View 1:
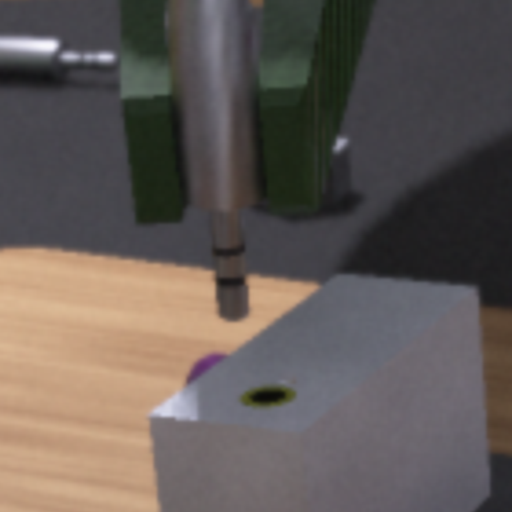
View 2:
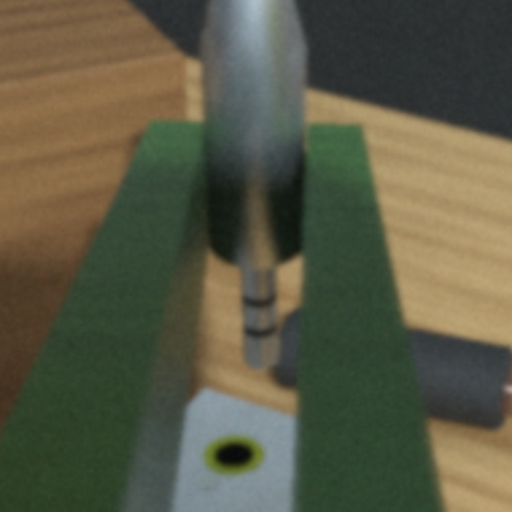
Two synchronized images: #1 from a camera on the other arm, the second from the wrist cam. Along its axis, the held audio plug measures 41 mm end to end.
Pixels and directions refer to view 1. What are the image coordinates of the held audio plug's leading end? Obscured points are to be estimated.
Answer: [234, 317]
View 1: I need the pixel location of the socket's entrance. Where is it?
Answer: [268, 396]
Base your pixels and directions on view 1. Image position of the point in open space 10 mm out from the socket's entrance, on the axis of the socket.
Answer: [260, 313]
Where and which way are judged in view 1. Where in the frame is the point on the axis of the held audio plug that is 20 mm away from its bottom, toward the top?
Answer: [219, 143]
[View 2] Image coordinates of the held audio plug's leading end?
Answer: [261, 362]
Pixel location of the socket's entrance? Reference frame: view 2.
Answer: [233, 455]
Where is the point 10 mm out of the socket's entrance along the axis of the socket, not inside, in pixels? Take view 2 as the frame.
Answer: [232, 375]
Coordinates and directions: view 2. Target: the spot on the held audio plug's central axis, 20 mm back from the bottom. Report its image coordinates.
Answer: [256, 187]
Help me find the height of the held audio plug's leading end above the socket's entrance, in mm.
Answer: 10.3
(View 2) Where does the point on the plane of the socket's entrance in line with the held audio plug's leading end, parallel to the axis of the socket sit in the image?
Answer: [261, 444]
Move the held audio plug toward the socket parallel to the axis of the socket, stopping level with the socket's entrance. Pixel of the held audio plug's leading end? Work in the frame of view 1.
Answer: [242, 404]
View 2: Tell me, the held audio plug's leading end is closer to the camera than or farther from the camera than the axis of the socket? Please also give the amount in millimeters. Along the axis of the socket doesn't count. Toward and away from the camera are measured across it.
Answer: 1.5 mm farther
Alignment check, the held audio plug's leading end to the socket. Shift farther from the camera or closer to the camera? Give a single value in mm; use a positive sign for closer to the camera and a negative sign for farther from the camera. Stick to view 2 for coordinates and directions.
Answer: +1.5
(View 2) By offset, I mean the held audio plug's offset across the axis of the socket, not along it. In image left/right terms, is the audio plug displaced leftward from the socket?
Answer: No
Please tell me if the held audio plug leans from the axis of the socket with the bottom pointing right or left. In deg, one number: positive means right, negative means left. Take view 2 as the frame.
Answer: +1
